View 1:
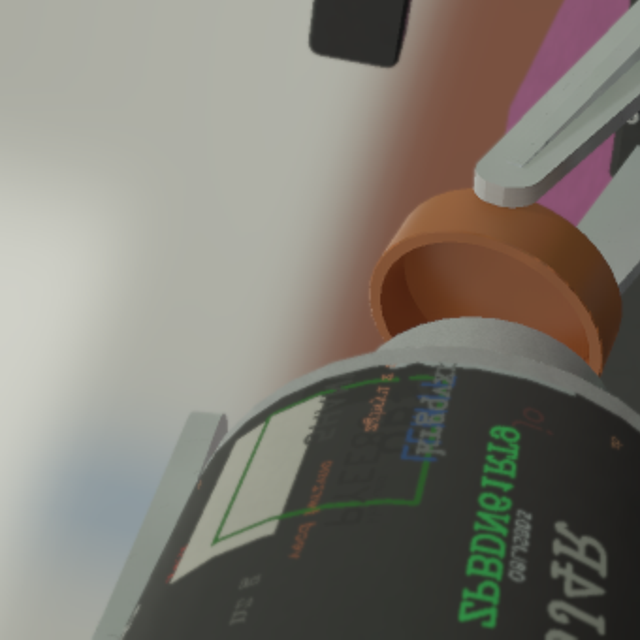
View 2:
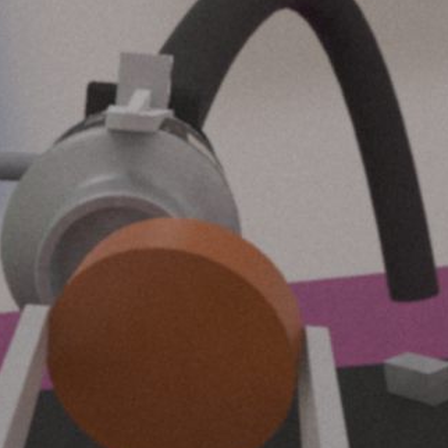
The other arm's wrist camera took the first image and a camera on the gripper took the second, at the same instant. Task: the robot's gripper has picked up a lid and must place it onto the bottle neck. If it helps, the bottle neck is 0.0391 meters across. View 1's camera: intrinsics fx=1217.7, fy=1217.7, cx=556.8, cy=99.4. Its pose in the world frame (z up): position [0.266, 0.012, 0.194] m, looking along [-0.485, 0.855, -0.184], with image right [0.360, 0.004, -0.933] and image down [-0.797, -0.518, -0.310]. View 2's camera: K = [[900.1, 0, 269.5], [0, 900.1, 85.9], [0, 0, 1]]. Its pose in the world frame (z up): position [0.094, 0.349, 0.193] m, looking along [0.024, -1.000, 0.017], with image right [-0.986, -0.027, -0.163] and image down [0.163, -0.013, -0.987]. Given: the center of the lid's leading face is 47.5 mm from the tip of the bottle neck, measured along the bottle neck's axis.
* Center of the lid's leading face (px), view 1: (482, 330)
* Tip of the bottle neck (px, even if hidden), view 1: (480, 433)
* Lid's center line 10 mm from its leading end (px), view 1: (502, 293)
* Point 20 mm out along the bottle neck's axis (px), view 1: (495, 351)
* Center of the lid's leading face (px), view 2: (183, 326)
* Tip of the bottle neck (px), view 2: (117, 272)
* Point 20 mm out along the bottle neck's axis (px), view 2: (111, 297)
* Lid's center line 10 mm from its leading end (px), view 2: (171, 356)
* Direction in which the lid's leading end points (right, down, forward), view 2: [0.14, -0.28, 0.95]
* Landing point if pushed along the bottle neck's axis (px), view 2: (180, 260)
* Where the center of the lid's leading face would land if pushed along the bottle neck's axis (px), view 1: (445, 513)

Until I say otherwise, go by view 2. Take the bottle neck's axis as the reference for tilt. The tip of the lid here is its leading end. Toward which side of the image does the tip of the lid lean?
Right

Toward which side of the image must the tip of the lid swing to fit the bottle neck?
Left

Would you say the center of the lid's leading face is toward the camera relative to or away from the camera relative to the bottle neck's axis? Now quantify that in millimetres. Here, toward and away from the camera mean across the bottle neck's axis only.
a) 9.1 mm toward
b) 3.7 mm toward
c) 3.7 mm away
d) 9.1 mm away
b

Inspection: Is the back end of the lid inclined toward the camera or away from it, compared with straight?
The back end is inclined 14° away from the camera.

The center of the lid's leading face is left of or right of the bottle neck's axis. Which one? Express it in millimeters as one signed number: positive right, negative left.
14.9

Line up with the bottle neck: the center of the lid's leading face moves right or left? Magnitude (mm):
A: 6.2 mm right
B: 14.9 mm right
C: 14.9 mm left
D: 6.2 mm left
C
